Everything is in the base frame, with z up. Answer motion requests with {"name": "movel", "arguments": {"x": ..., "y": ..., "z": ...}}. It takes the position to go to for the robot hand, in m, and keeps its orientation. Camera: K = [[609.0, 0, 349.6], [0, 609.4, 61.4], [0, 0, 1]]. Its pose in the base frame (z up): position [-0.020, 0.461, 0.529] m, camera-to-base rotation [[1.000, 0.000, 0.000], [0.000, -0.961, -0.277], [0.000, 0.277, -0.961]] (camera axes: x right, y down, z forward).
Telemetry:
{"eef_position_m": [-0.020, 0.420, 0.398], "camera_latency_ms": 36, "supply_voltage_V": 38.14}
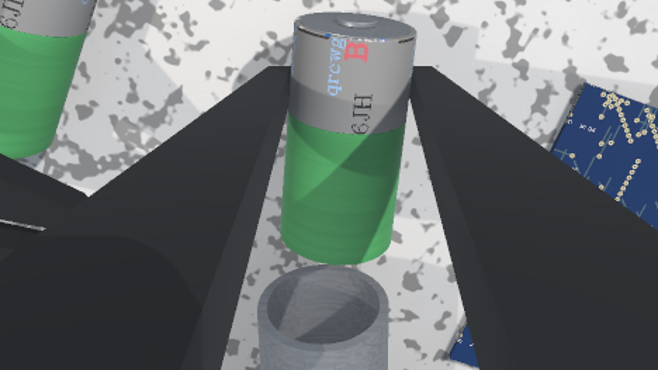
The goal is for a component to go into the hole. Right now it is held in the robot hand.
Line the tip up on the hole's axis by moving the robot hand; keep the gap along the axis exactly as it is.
{"name": "movel", "arguments": {"x": -0.023, "y": 0.420, "z": 0.402}}

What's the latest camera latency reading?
36 ms
